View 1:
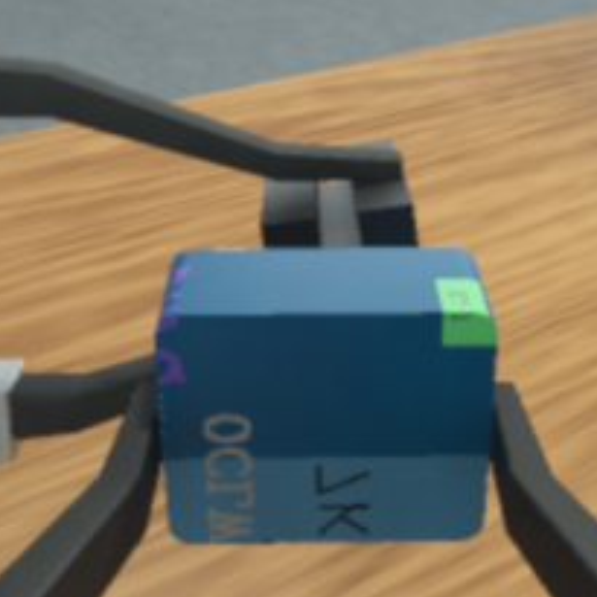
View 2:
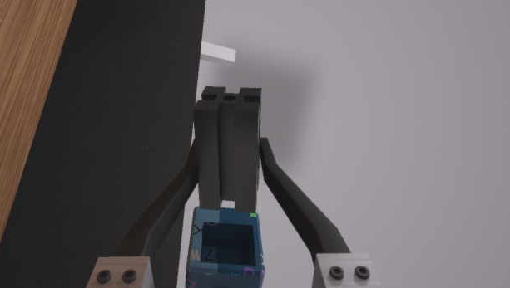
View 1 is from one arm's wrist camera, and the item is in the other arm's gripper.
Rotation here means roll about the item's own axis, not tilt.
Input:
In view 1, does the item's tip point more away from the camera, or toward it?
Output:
toward

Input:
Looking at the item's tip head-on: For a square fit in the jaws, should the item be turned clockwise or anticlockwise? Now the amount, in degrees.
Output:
8° clockwise
